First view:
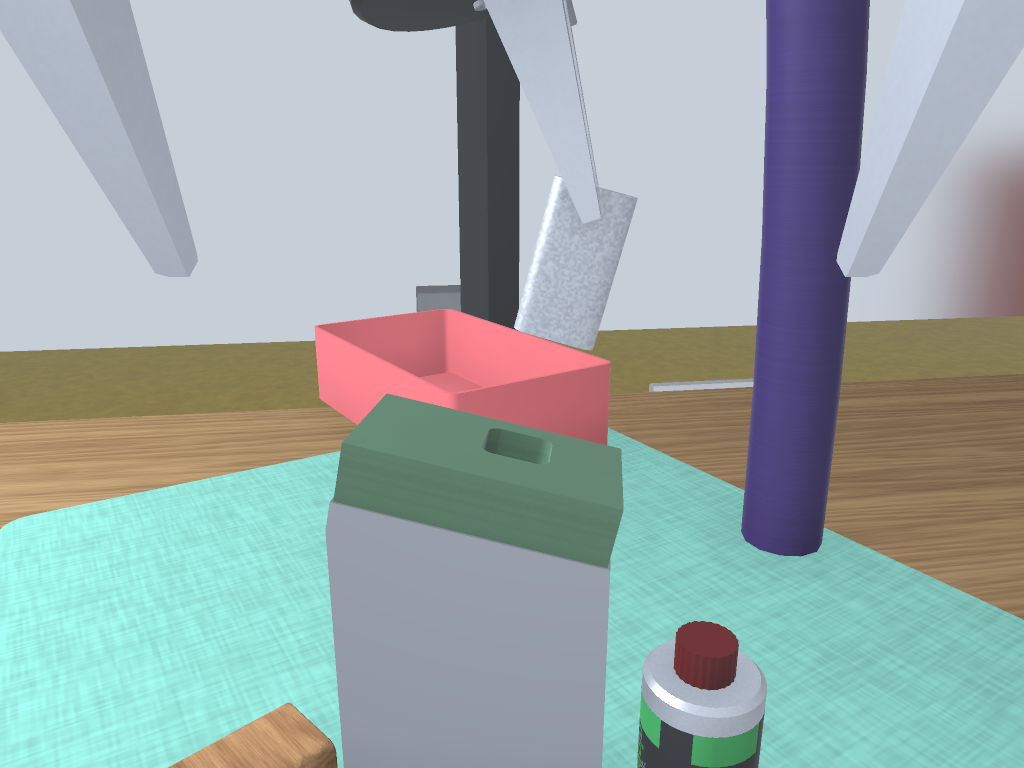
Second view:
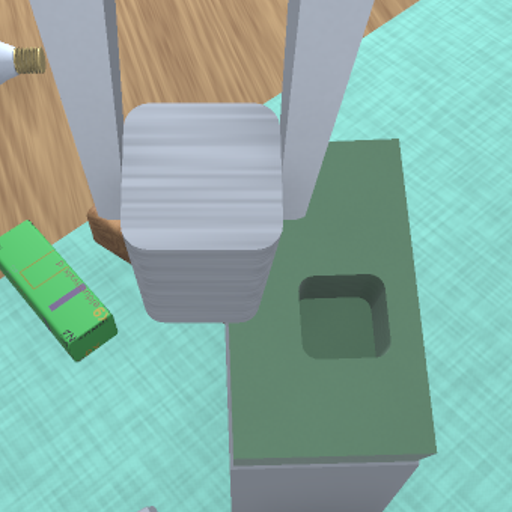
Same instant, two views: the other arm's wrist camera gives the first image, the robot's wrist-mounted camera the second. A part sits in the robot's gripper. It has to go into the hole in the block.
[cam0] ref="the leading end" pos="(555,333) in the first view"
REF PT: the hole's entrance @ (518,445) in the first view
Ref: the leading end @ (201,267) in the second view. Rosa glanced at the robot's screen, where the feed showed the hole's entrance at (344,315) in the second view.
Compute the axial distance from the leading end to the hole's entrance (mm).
44.9 mm
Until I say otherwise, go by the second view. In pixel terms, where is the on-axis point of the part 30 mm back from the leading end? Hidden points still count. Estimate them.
(201,196)
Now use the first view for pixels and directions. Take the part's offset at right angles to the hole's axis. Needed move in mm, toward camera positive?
-32.0 mm
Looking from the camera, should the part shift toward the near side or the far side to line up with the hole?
Far side
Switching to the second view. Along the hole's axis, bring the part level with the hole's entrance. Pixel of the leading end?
(209,336)
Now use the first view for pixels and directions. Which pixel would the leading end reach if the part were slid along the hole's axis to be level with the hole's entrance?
(518,492)
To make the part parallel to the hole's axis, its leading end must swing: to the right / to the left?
right
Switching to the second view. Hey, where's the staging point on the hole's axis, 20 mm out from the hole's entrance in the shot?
(358,287)
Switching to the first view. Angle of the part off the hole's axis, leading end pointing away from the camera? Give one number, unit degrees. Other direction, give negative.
-2
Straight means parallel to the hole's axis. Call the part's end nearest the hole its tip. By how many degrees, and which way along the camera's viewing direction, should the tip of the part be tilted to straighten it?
2° away from the camera
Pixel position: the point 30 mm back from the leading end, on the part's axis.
(589,214)
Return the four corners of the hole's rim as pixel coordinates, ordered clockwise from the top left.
(490,426), (553,441), (548,466), (480,450)
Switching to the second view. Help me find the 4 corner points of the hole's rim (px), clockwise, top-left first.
(297,276), (383,273), (392,357), (303,359)
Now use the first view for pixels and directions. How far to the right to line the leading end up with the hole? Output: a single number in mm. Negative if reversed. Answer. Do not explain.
-3.2
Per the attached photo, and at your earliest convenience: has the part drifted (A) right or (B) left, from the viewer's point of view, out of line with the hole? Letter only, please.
A
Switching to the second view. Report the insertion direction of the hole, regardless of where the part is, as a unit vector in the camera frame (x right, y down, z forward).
[0.04, 0.29, 0.95]
